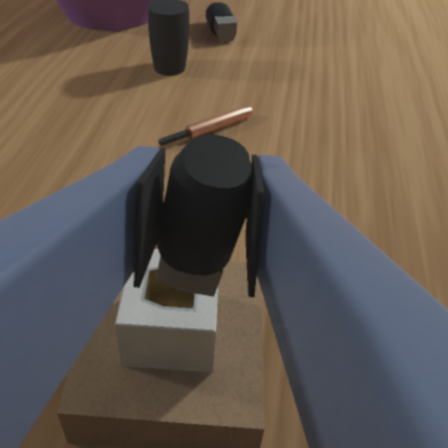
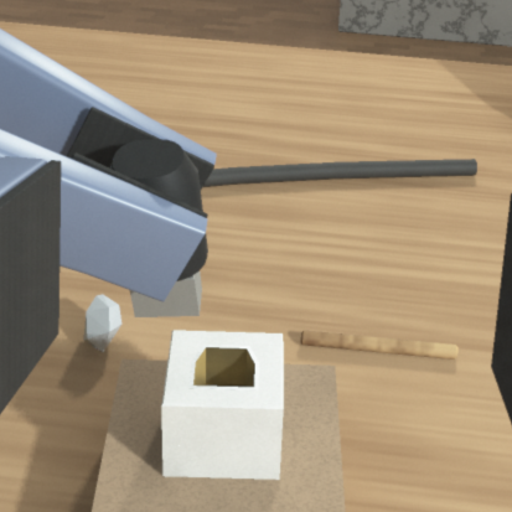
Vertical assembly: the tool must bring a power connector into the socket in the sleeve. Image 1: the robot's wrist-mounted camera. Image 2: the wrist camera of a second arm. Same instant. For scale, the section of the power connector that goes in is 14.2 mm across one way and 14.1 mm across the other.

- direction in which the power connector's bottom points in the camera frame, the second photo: [0.05, 0.77, 0.63]
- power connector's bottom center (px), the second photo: (170, 294)
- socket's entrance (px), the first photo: (171, 286)
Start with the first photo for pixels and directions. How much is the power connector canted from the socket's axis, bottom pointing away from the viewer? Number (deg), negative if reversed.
6
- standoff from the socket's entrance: 24.9 mm
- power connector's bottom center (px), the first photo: (187, 267)
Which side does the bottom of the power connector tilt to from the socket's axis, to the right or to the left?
left
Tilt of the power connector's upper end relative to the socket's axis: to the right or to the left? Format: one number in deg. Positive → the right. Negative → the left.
8
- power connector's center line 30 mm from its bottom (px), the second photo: (153, 189)
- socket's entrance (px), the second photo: (225, 366)
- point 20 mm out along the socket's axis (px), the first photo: (169, 240)
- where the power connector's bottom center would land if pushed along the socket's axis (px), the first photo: (187, 324)
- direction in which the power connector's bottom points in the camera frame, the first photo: [-0.18, 0.69, 0.70]
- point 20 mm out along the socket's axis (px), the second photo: (226, 298)
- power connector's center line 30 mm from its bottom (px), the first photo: (209, 187)
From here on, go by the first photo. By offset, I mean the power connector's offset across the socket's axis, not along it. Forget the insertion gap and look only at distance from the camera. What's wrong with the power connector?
Too close to the camera.
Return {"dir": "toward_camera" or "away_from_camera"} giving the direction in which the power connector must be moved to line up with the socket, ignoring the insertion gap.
{"dir": "away_from_camera"}
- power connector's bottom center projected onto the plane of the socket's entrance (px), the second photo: (171, 381)
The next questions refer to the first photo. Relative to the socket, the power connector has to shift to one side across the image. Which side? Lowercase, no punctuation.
left
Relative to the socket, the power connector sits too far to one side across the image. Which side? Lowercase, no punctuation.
right
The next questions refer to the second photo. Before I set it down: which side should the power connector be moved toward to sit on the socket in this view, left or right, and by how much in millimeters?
Right, 12.6 millimeters
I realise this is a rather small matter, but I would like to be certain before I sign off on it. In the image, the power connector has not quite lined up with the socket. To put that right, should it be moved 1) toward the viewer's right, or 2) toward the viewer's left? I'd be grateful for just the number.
1
